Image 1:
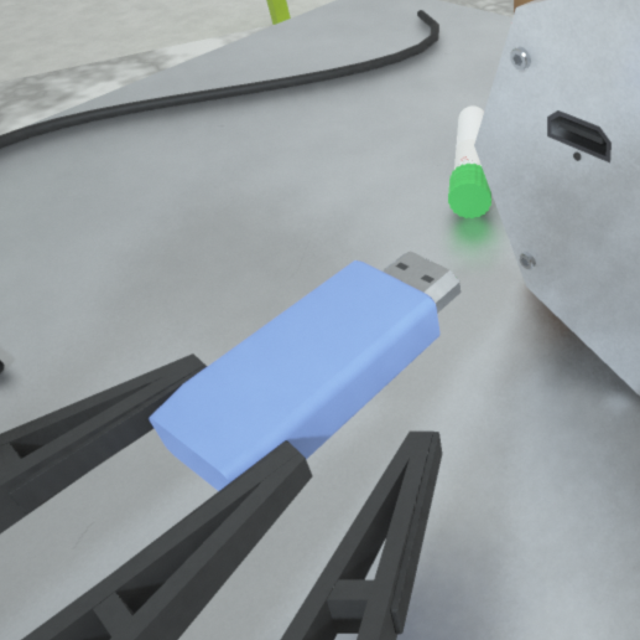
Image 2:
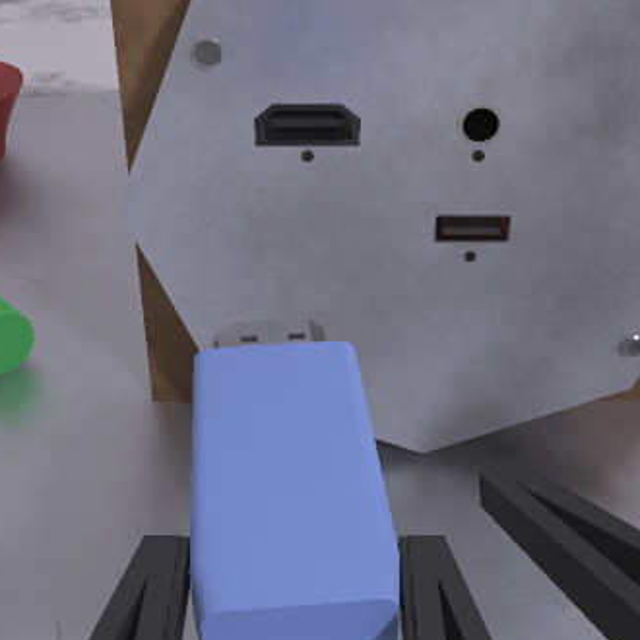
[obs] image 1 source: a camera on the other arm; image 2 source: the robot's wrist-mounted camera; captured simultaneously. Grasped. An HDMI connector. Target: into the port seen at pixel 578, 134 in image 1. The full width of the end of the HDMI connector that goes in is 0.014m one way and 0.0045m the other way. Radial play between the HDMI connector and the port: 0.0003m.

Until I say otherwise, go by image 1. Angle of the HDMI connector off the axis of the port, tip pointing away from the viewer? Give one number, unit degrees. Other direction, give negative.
4.2
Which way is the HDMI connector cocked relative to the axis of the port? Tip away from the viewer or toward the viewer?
away
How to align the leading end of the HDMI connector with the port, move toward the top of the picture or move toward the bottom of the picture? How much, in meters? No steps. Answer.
0.0062 m up
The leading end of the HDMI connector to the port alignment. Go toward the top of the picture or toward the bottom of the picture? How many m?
0.0062 m up
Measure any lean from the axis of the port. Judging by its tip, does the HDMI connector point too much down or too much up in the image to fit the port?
up
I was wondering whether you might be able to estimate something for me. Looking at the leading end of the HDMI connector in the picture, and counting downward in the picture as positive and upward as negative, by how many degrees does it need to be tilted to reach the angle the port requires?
+3.9°
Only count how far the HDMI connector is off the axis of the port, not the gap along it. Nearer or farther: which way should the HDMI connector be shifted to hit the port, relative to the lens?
Nearer
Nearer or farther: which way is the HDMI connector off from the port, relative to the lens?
Farther
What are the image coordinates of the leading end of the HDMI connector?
(432, 268)
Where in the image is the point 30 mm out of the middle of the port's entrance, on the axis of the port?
(477, 198)
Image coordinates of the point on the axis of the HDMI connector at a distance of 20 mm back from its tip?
(351, 334)
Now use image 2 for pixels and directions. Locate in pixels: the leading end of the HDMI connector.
(271, 333)
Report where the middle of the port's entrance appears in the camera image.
(307, 125)
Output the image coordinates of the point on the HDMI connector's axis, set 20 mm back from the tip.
(280, 431)
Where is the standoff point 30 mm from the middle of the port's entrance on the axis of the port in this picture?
(304, 213)
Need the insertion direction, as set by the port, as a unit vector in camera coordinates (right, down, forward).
[0.00, -0.48, 0.87]
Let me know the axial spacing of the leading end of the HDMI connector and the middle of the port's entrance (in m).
0.0389
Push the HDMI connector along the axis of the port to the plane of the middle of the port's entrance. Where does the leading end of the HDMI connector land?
(281, 198)
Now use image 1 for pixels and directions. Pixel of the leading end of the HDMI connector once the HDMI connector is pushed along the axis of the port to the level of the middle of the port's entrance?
(561, 179)
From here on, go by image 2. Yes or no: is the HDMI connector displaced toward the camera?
No
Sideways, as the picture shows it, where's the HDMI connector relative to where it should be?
Too far left
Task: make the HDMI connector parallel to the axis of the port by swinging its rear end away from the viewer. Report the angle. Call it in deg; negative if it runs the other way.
0.6
